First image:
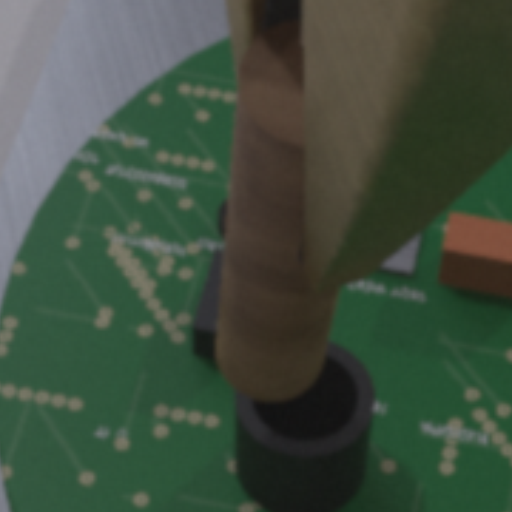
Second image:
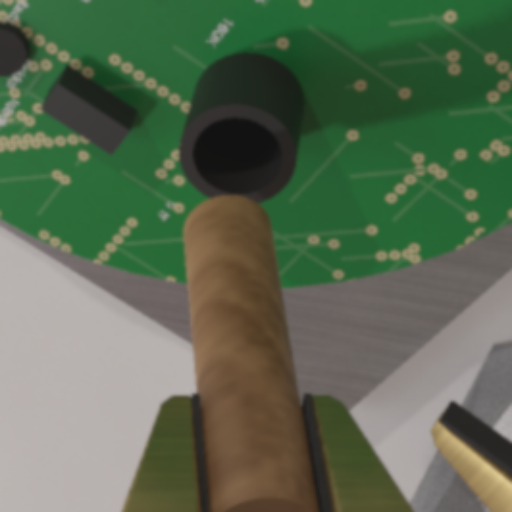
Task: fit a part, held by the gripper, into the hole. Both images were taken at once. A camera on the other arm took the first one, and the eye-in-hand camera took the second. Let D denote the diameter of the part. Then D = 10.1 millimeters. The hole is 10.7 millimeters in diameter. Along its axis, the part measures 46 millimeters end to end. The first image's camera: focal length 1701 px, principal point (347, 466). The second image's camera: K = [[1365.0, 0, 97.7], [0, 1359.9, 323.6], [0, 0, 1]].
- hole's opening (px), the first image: (305, 395)
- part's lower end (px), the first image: (270, 351)
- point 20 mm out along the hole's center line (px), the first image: (313, 274)
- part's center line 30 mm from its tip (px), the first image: (294, 196)
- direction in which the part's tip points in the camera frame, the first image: [-0.10, 0.34, 0.94]
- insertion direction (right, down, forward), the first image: [-0.06, 0.50, 0.86]
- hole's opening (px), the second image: (237, 156)
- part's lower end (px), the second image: (227, 231)
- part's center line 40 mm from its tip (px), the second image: (258, 485)
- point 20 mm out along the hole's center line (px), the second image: (217, 253)
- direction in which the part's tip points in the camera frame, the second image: [0.00, -0.65, 0.76]
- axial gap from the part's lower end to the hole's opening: 10.0 mm
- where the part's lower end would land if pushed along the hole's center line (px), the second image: (236, 184)
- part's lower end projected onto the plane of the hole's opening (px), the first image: (268, 407)

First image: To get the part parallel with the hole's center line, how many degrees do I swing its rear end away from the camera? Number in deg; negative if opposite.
10

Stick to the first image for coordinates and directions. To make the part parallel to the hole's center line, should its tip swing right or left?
right

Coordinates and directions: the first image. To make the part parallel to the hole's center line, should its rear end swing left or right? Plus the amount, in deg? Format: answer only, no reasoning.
left, 3°

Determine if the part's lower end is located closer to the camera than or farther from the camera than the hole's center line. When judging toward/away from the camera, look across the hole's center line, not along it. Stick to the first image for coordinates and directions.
closer

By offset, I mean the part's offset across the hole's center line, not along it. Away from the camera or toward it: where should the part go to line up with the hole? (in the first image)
Away from it

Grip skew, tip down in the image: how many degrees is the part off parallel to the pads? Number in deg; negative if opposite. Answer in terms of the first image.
0

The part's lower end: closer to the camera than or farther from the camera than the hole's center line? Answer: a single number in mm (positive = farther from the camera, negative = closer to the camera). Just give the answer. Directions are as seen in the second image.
3.9

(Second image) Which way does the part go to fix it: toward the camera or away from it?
Toward the camera, 3.9 mm.
